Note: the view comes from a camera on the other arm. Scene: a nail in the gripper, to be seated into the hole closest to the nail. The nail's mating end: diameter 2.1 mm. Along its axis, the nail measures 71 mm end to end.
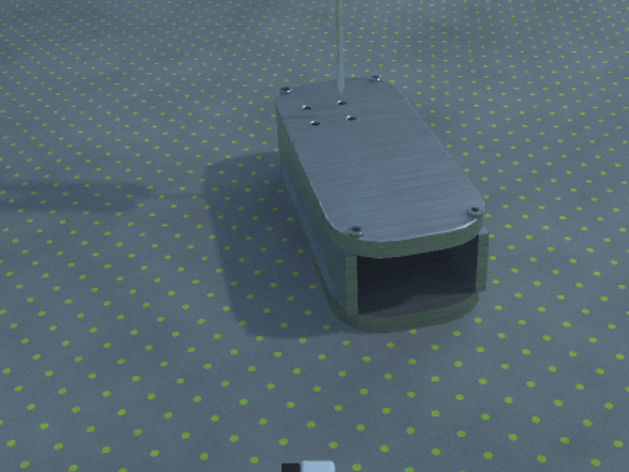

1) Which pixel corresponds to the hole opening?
[351, 118]

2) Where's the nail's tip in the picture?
[341, 95]

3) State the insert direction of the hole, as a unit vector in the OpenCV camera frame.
[0.05, 0.89, 0.46]

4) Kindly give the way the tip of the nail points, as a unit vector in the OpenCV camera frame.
[0.05, 0.88, 0.46]

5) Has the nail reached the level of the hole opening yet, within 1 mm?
no

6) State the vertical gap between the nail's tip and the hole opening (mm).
7 mm

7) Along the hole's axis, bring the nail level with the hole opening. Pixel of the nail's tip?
[342, 116]

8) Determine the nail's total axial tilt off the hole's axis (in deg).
0.3°
